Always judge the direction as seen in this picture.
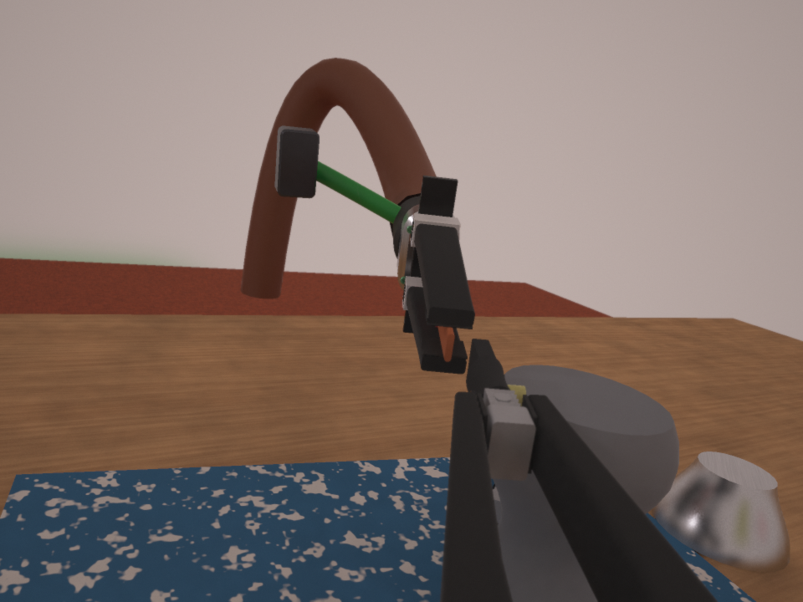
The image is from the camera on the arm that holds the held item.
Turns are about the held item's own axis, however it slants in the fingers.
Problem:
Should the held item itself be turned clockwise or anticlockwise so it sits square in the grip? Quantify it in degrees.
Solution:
3.1° anticlockwise

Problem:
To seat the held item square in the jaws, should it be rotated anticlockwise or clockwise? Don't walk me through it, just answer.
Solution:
Anticlockwise
